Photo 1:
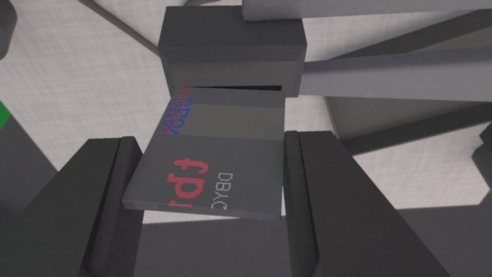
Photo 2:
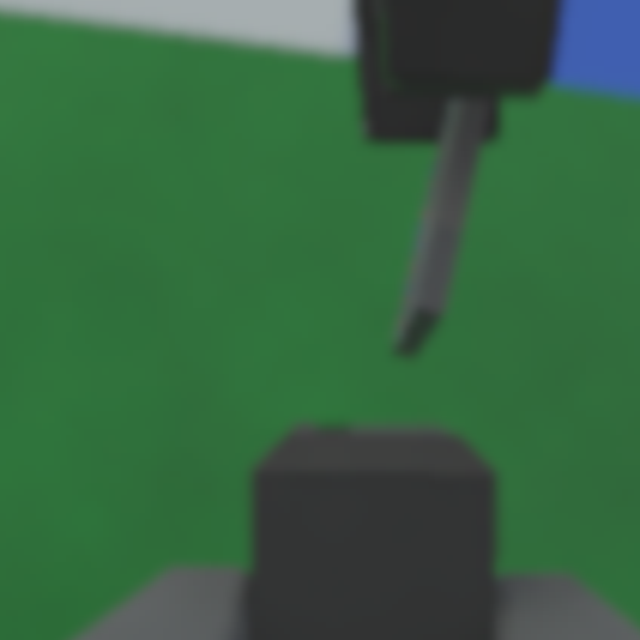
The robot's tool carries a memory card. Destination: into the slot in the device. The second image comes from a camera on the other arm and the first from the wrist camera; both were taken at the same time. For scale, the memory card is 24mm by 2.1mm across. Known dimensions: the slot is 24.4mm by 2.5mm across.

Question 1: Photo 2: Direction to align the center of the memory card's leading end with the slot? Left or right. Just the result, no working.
left

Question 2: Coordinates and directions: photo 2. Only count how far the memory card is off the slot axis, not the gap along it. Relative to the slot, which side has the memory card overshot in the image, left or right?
Right

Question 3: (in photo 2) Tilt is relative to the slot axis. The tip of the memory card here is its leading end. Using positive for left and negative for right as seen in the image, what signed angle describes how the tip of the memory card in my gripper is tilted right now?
12°

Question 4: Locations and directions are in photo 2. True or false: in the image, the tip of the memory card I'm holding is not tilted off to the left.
False

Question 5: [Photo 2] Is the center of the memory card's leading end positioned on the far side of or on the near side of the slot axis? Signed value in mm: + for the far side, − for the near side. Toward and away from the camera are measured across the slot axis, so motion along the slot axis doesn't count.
0

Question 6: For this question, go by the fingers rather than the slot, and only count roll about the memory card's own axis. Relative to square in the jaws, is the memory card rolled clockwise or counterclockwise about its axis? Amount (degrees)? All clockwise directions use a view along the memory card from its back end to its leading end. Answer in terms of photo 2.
clockwise, 1 degree

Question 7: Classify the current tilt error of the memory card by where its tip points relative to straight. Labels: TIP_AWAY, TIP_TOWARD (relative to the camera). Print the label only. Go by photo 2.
TIP_TOWARD

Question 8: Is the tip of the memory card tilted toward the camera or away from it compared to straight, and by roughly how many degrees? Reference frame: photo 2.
Toward the camera, 8°

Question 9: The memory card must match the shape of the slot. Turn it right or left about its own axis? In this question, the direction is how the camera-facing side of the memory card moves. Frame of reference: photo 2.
left
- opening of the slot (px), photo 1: (232, 89)
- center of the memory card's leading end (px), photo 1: (230, 92)
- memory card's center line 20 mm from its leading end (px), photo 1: (214, 155)
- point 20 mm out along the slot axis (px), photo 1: (232, 156)
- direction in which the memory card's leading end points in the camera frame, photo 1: [0.11, -0.65, 0.75]
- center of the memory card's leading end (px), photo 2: (415, 337)
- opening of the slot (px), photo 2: (333, 428)
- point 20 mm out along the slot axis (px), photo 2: (338, 168)
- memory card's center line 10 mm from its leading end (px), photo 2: (443, 213)
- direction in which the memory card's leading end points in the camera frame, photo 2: [-0.22, 0.96, -0.17]
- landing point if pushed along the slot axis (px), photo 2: (414, 429)
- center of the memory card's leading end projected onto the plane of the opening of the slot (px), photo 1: (230, 70)

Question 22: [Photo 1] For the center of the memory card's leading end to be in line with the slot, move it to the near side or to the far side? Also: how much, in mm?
far side, 6 mm

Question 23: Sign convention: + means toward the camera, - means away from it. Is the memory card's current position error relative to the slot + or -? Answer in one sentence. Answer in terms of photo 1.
The error is +.
